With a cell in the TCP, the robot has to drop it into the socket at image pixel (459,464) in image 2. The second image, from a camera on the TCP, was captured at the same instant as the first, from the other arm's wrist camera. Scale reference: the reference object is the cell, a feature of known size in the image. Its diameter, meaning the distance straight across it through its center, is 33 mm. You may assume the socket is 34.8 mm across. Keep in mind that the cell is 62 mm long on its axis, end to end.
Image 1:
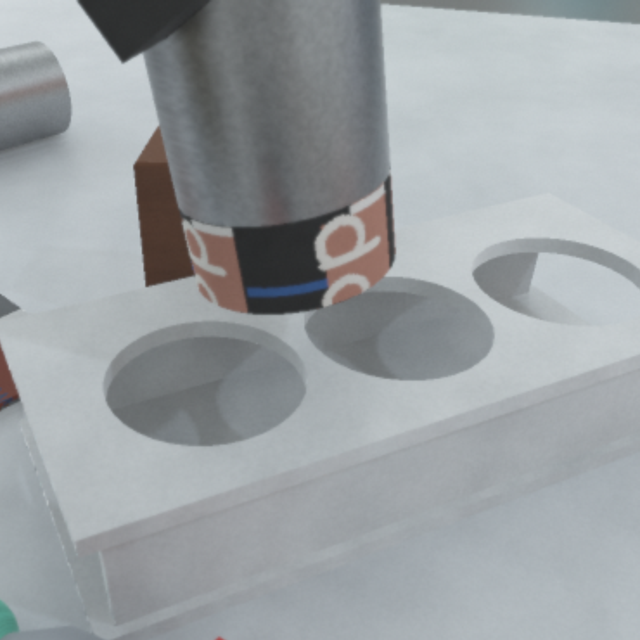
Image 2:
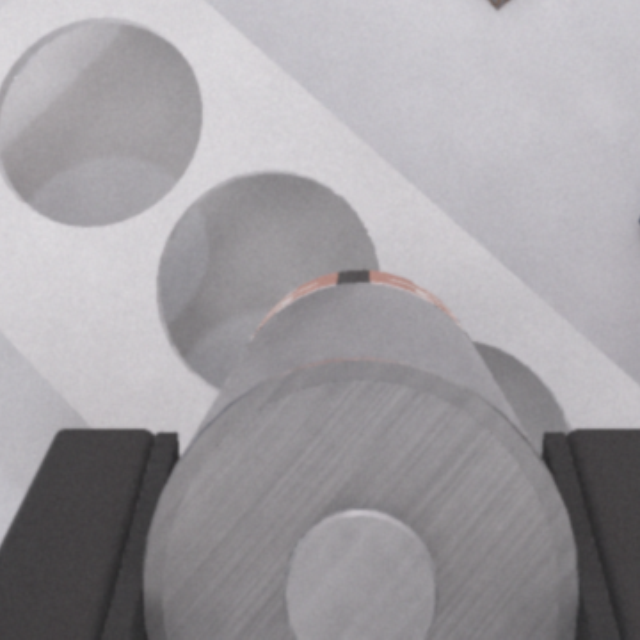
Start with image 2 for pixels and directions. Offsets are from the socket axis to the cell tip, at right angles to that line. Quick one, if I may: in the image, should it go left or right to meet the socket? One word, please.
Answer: right
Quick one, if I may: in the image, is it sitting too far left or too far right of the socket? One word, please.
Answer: left
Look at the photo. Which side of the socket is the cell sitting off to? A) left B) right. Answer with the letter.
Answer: A
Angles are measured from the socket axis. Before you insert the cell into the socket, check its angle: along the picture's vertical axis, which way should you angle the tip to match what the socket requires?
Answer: Down
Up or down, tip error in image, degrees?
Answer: Up 10°
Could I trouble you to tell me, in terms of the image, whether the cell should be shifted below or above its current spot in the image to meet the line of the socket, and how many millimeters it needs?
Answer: Below, 10.2 mm
